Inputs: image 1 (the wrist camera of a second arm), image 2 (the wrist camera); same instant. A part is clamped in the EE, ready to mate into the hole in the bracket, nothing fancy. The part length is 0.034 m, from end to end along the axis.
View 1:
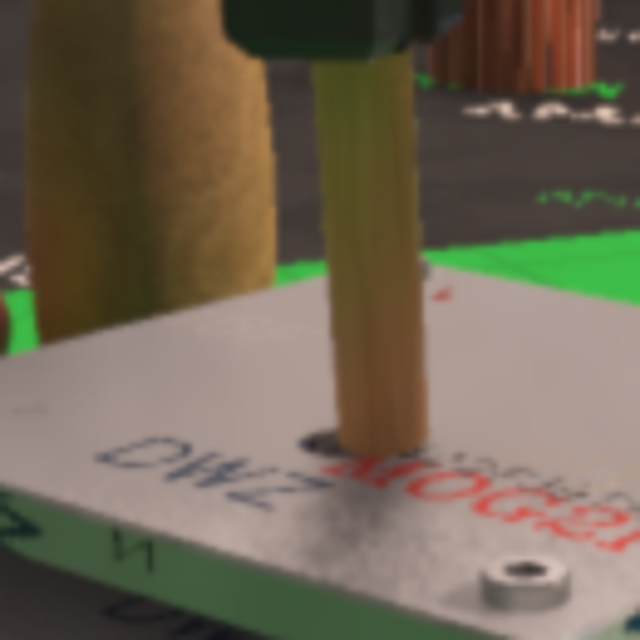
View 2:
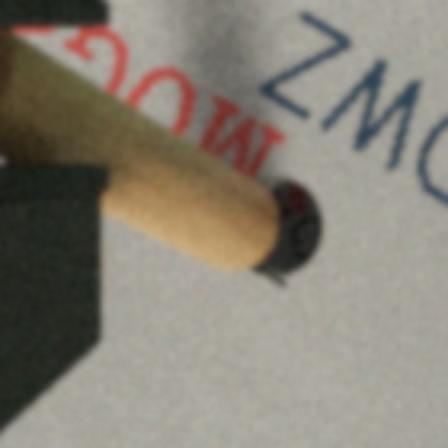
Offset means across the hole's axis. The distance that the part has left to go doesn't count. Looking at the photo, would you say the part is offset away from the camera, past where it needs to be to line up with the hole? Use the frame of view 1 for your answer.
No

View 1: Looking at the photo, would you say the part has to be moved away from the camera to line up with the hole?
Yes

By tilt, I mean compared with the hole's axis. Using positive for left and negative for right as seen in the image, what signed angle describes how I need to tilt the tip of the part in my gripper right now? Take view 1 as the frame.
3°

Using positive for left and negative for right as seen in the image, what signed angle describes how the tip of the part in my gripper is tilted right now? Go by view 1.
-3°

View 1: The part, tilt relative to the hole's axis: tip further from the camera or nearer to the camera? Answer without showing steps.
further

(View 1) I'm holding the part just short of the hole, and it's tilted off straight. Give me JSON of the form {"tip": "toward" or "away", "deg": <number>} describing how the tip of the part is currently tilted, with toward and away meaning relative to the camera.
{"tip": "away", "deg": 12}

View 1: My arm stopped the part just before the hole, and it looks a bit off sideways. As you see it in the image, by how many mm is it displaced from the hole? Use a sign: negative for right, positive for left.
-2.3 mm
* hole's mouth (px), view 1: [347, 443]
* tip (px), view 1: [383, 433]
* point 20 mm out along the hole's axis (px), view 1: [343, 135]
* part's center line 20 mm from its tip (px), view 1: [366, 145]
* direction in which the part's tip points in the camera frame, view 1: [0.00, 0.88, 0.48]
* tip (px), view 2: [234, 225]
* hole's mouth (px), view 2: [275, 226]
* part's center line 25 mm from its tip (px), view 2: [45, 118]
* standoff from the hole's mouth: 0.8 mm
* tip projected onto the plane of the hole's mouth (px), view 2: [239, 225]
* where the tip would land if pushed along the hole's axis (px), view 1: [383, 445]

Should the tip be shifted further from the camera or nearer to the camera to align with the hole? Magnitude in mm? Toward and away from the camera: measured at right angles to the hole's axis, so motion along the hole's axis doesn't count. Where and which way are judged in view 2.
nearer, 2.4 mm

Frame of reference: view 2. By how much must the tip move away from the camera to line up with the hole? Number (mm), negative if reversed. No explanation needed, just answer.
-2.4
